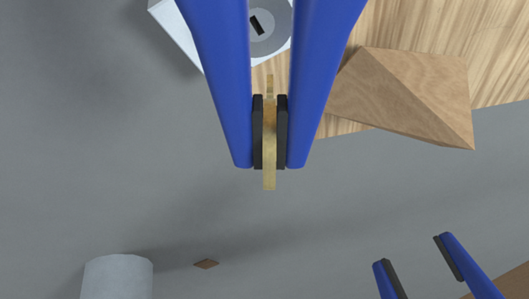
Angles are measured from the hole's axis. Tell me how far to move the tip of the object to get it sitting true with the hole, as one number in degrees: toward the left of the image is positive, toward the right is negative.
8°
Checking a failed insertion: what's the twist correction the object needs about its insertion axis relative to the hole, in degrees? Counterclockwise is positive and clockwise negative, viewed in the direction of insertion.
27°
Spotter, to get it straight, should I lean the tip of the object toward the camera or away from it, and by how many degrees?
Toward the camera, 8°
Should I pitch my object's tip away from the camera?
No.
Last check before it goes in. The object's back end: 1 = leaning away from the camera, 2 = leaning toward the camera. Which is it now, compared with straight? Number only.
2
